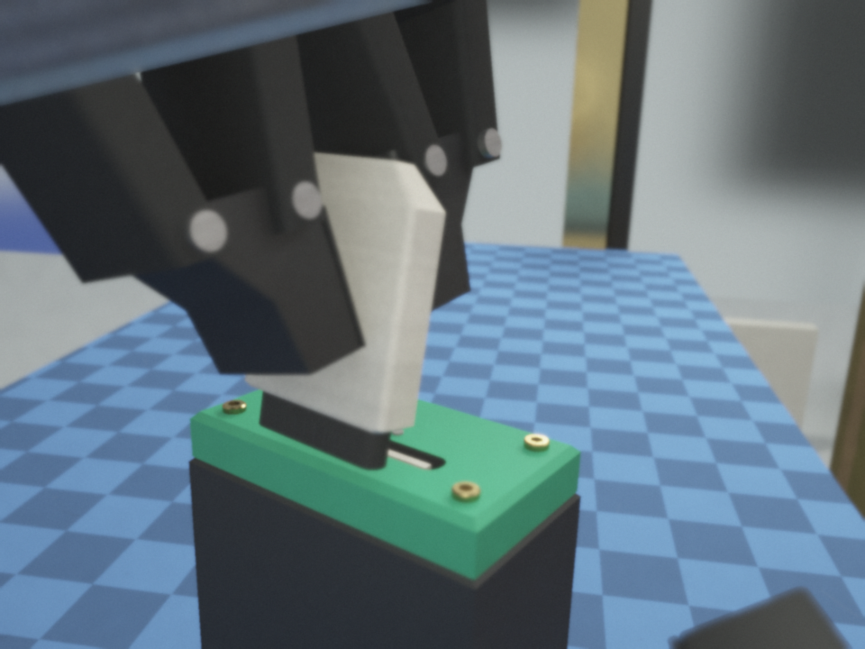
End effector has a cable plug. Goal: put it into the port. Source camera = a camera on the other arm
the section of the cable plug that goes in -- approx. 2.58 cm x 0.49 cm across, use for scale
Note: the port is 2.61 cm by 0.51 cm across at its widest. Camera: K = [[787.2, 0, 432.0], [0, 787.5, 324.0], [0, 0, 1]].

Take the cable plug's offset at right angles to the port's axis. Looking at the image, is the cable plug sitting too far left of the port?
Yes
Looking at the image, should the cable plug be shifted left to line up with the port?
No
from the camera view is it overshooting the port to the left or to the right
to the left
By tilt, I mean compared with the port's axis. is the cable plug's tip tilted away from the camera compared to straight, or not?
no
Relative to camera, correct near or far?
Far
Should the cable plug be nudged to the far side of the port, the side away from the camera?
Yes
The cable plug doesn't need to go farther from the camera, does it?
Yes, it does.
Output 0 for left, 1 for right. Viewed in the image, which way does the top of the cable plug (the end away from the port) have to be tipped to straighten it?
0
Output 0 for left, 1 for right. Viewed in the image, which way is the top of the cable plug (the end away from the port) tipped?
1
